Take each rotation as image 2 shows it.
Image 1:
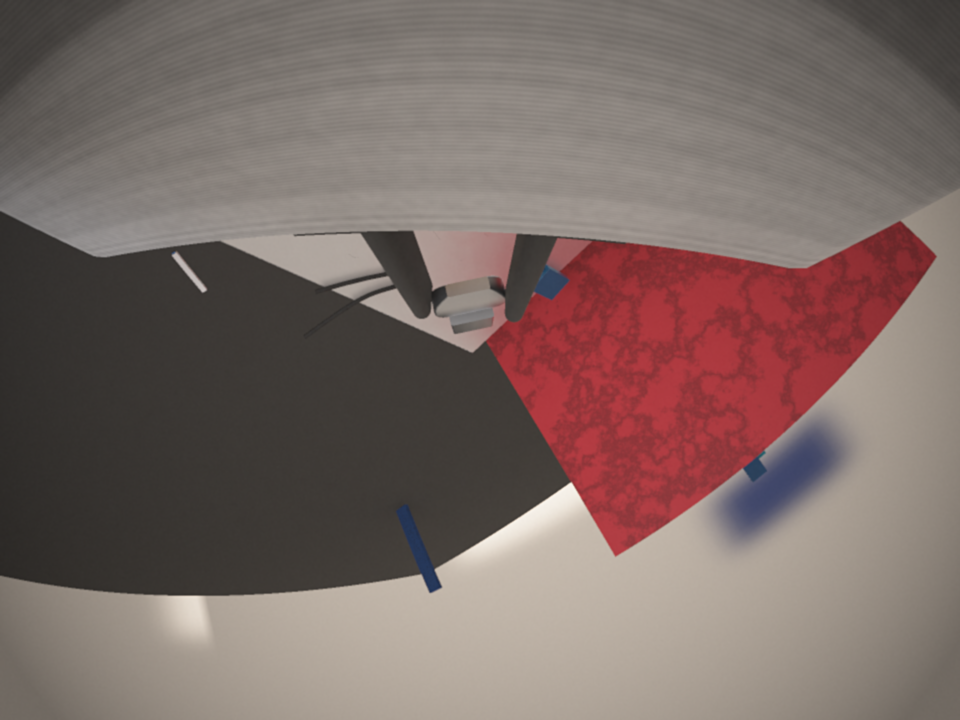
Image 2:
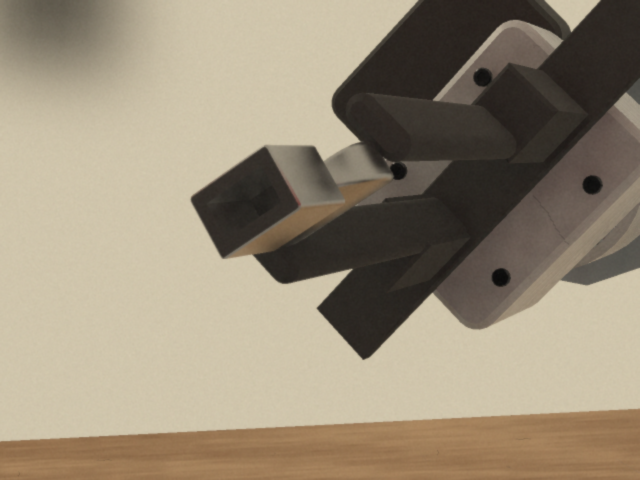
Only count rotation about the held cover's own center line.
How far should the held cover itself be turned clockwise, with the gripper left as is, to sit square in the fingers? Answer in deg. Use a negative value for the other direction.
-14
